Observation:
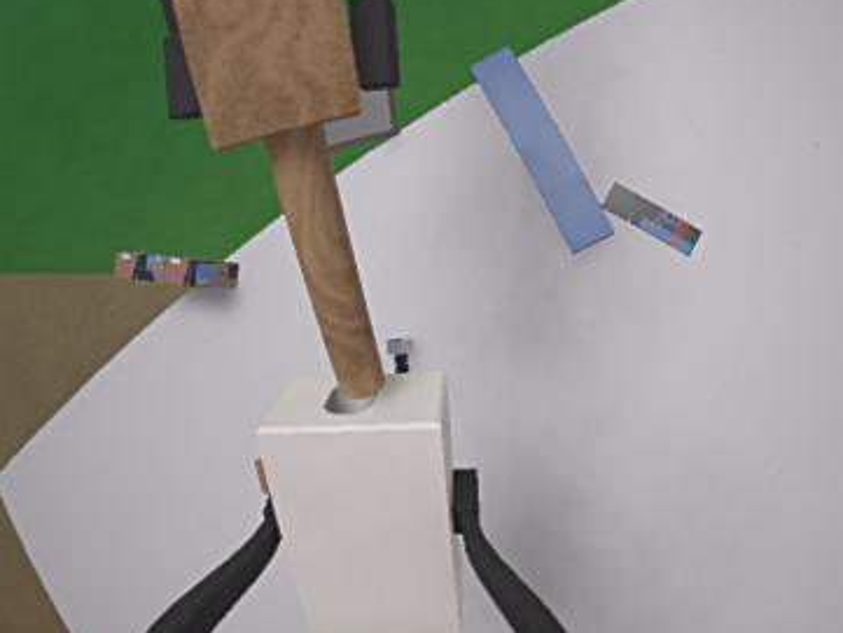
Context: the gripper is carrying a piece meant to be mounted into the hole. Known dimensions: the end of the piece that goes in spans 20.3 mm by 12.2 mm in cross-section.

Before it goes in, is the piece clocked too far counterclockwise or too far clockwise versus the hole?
counterclockwise
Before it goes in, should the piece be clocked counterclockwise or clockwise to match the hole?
clockwise
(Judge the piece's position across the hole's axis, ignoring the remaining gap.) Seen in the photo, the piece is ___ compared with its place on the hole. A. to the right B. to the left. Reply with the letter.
A
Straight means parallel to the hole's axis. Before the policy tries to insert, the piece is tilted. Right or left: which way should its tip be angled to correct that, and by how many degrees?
Left, 7 degrees
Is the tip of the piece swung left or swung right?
It's swung right.
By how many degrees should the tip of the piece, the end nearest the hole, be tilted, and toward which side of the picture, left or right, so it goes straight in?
7° to the left
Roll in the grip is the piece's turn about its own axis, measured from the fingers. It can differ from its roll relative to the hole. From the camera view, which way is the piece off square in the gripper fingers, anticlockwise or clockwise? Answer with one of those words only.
anticlockwise
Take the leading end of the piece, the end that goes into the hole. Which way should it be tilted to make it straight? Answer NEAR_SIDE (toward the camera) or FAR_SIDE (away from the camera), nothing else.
NEAR_SIDE
